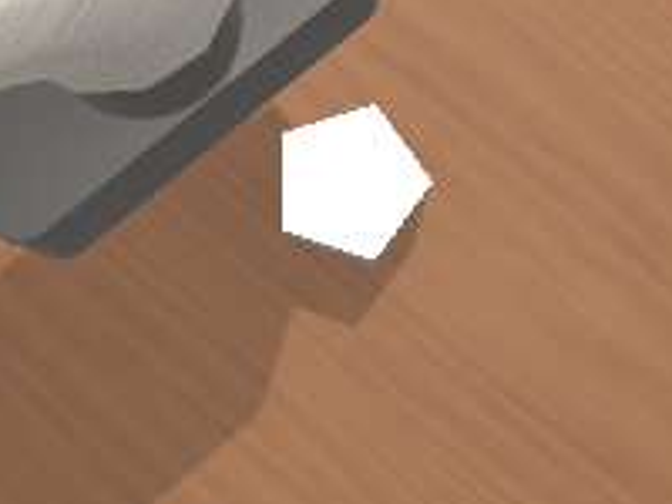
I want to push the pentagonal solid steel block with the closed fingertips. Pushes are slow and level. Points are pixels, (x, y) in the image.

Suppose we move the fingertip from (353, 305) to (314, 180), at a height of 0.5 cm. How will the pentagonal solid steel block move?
It slides, and turns clockwise by about 25° (seen from above).
